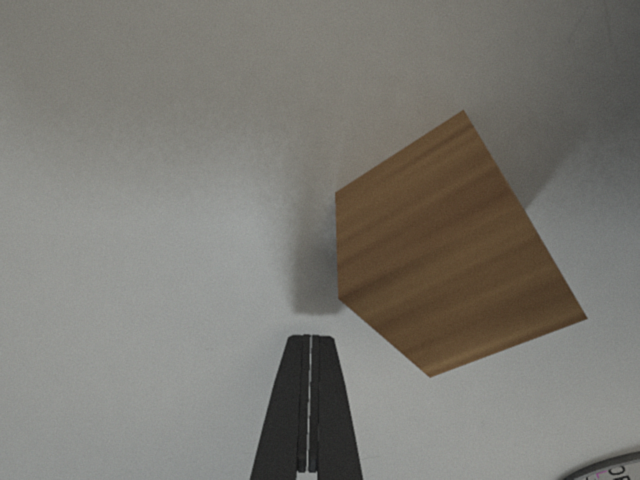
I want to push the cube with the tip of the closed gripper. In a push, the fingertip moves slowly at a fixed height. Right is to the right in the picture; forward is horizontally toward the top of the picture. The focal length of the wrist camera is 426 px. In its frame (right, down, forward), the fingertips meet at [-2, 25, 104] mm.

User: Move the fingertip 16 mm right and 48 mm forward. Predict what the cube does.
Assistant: It slides, and turns clockwise by about 40° (seen from above).
